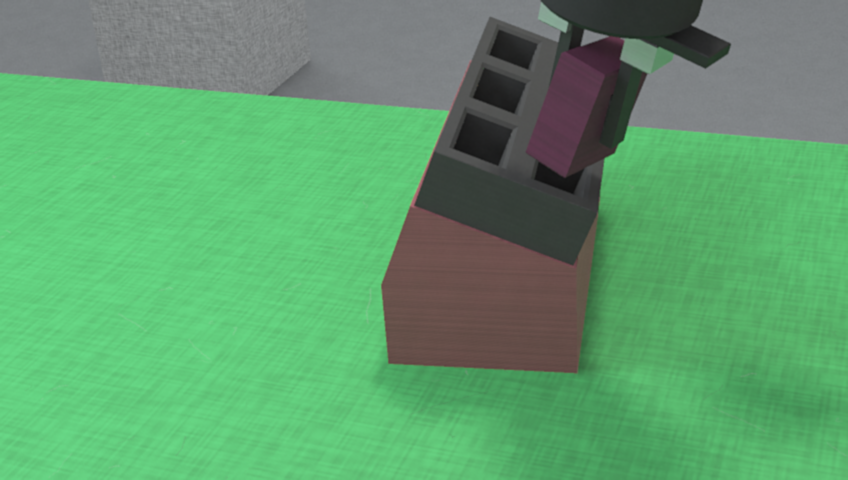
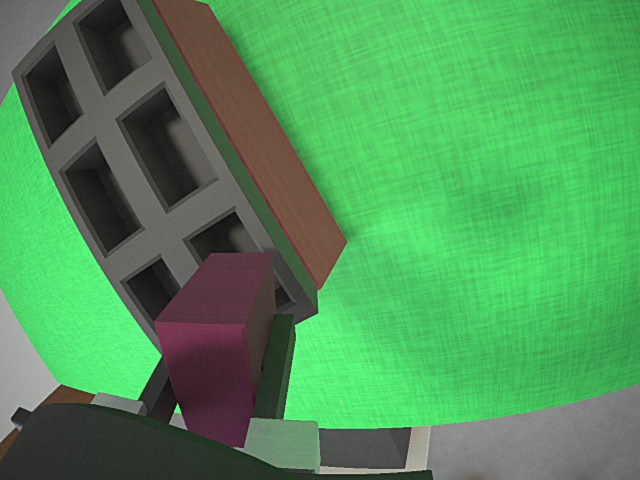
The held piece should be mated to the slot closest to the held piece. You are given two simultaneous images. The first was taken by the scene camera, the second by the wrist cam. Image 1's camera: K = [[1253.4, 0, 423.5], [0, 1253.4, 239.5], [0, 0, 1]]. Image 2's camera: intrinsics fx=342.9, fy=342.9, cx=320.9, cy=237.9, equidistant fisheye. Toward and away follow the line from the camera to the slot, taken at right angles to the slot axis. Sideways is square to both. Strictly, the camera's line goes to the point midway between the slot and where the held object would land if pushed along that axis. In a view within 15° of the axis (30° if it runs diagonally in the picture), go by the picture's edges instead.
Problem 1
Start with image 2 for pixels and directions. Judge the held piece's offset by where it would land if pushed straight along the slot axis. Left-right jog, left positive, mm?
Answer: 9.2 mm

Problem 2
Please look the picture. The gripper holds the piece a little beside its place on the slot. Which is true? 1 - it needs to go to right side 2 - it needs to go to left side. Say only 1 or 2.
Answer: 2

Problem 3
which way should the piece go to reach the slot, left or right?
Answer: left

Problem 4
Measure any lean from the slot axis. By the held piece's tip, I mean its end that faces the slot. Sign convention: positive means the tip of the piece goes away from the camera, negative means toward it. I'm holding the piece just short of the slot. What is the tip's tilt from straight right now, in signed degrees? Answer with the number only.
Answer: -3

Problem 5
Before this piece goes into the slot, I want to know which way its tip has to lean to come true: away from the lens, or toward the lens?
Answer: Away from the lens

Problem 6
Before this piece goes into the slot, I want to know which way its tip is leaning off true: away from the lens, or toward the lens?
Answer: Toward the lens

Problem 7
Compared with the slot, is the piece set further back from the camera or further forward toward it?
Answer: Further back

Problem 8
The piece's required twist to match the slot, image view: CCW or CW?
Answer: CCW

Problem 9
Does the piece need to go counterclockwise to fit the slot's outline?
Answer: Yes

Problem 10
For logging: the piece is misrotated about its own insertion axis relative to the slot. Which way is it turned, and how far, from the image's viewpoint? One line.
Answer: clockwise 28 degrees
